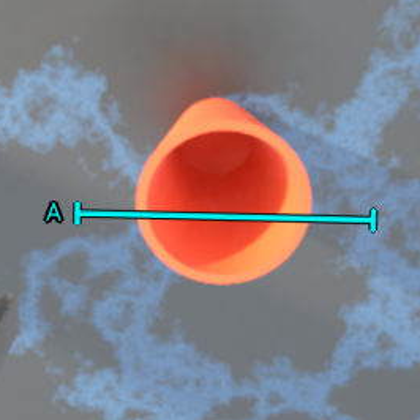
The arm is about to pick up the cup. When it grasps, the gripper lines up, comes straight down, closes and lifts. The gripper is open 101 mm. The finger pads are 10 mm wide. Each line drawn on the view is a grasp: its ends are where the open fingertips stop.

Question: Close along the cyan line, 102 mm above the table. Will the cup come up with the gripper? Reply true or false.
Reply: false
